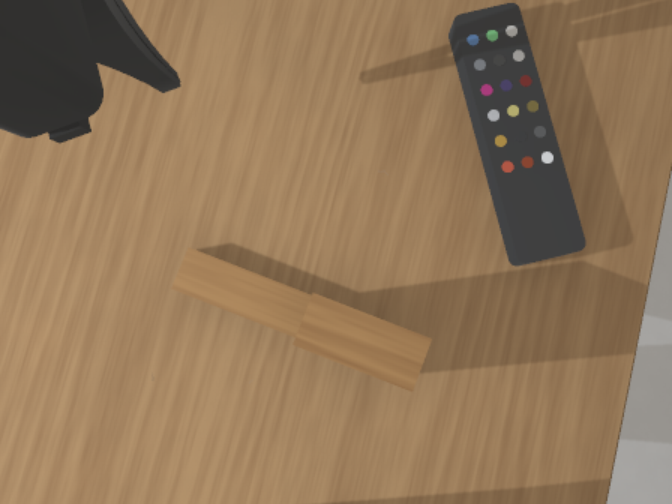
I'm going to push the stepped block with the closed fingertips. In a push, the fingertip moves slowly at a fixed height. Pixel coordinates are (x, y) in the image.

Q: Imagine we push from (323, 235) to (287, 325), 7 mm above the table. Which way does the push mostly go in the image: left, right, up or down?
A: down

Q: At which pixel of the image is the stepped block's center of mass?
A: (335, 329)

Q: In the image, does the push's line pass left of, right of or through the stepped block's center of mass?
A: Left of it

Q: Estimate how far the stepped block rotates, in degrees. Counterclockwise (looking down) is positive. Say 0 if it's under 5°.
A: 27
